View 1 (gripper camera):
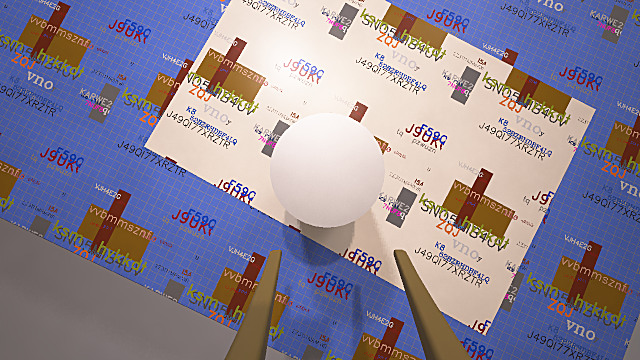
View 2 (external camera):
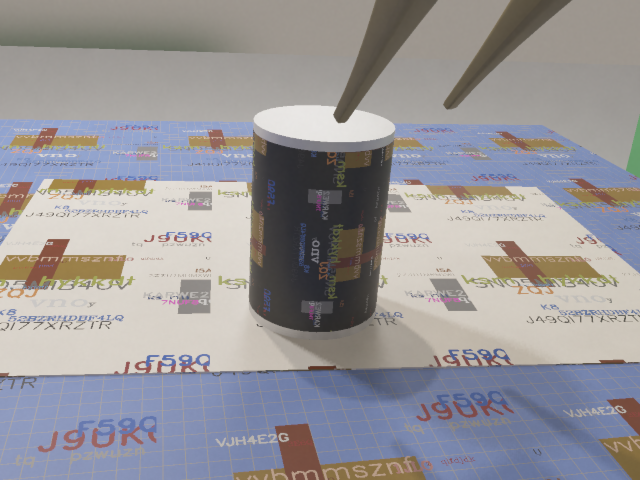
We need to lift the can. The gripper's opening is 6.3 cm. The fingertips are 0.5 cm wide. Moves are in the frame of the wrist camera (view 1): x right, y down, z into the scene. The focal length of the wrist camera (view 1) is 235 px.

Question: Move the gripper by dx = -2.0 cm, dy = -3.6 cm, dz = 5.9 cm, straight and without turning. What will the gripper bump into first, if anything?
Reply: The can
